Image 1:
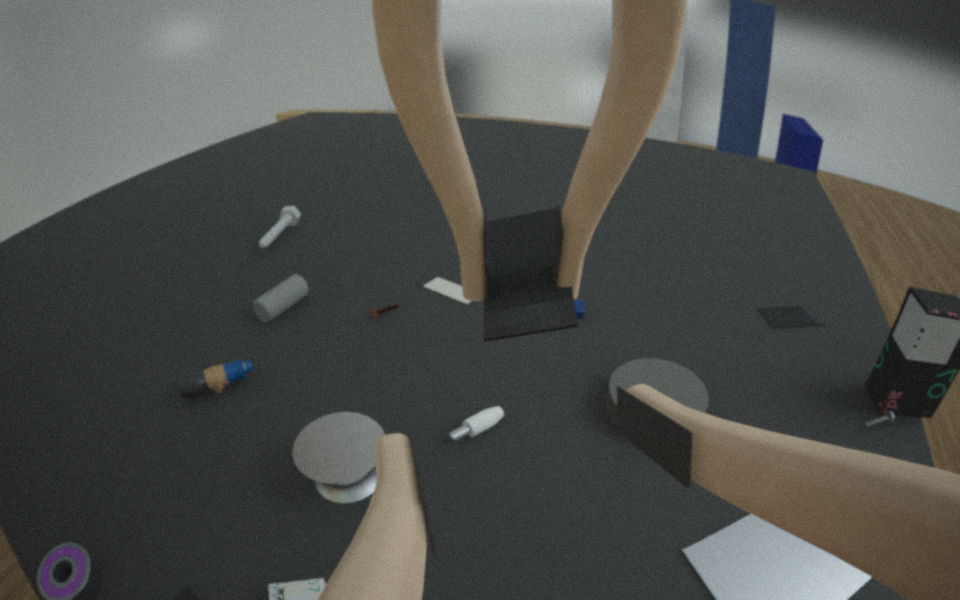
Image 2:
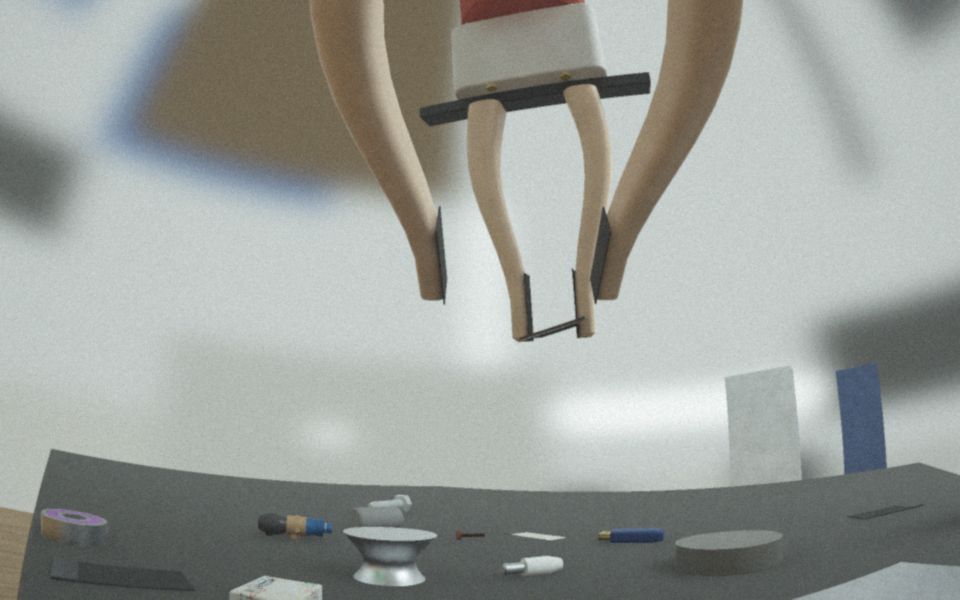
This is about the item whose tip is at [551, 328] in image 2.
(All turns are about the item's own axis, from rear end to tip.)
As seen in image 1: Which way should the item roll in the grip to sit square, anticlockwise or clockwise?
Clockwise

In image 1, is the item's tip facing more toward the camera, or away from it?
Toward
